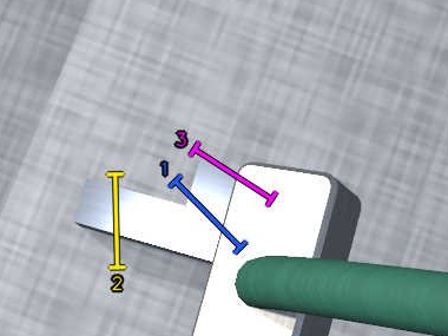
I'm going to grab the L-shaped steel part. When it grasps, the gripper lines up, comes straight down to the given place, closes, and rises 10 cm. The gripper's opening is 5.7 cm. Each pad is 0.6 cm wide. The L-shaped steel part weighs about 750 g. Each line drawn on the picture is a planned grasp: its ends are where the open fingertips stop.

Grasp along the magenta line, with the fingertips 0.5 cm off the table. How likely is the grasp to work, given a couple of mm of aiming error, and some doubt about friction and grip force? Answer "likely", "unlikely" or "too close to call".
unlikely
